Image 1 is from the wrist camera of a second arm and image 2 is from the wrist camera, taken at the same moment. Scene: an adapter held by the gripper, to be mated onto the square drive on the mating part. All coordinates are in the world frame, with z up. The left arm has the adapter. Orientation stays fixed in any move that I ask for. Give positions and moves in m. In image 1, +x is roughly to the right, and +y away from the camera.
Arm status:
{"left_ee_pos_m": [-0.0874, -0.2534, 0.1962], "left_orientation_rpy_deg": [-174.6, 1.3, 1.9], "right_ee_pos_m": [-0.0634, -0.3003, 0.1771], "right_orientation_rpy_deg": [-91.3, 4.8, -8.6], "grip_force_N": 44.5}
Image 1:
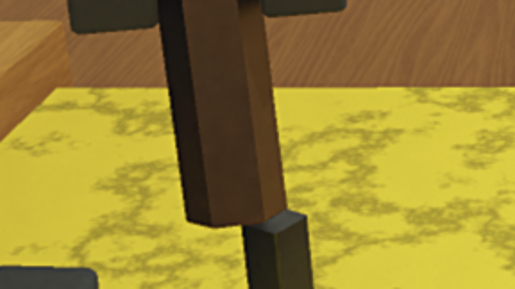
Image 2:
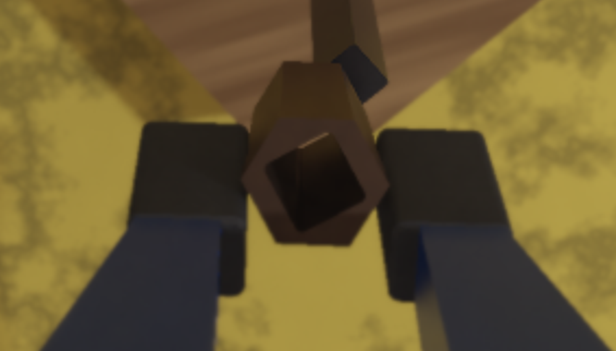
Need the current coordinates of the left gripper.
[-0.0874, -0.2534, 0.1962]

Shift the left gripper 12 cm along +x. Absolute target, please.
[0.0326, -0.2534, 0.1962]
